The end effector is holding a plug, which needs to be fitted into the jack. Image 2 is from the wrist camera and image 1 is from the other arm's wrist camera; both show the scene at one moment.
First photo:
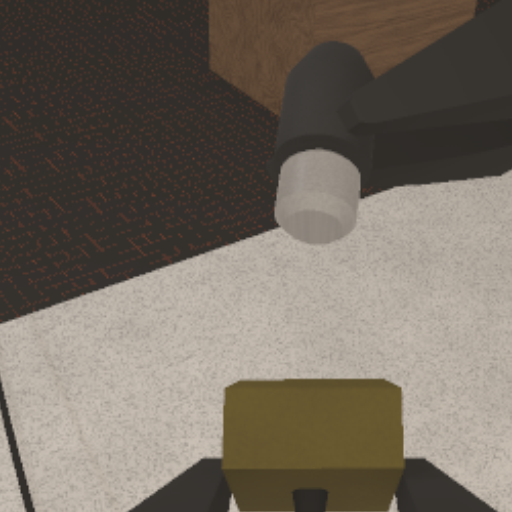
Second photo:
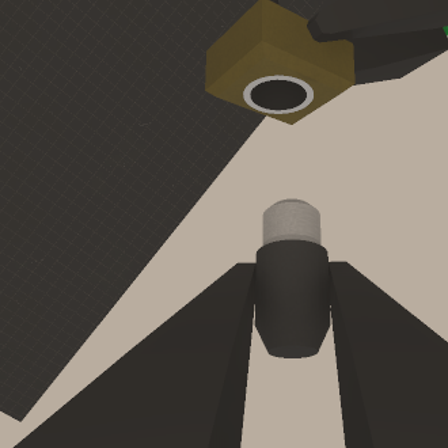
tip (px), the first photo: [313, 227]
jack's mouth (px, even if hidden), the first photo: [310, 406]
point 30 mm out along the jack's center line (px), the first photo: [310, 258]
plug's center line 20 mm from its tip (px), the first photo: [325, 143]
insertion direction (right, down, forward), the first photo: [0.00, 0.96, -0.29]
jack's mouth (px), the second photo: [278, 95]
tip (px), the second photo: [291, 208]
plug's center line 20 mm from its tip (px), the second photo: [292, 276]
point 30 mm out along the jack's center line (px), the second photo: [278, 191]
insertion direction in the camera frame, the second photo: [0.00, -0.96, 0.29]
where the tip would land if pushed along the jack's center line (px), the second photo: [290, 98]
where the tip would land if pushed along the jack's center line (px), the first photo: [313, 399]
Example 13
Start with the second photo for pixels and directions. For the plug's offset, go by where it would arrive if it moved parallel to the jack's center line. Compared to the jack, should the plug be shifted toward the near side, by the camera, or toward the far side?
Toward the near side, 2 mm.
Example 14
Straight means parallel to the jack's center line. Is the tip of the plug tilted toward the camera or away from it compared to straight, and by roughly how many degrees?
Away from the camera, 8.0°
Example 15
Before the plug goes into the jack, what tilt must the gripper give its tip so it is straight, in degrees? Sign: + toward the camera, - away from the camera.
+8.0°
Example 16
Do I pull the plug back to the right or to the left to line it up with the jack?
left
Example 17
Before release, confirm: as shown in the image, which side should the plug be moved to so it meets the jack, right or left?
Left
